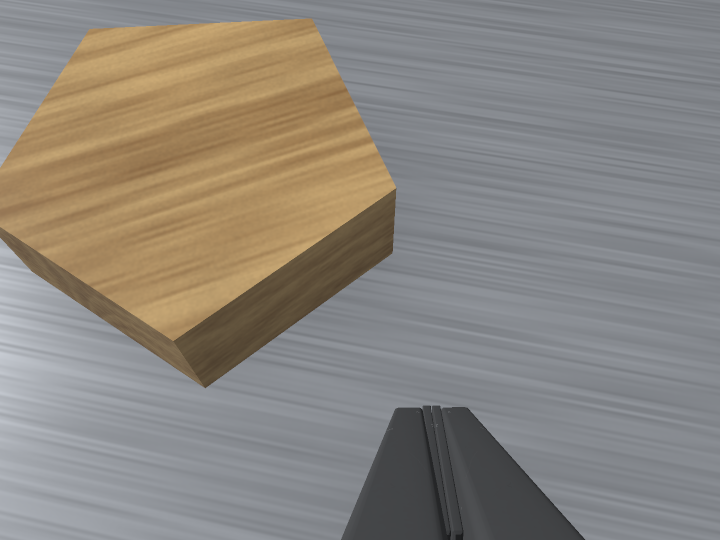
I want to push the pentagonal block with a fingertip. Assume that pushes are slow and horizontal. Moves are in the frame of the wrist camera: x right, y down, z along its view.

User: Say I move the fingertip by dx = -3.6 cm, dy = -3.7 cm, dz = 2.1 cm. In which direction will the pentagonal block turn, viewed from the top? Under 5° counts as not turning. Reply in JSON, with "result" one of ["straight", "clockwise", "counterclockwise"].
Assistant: {"result": "straight"}
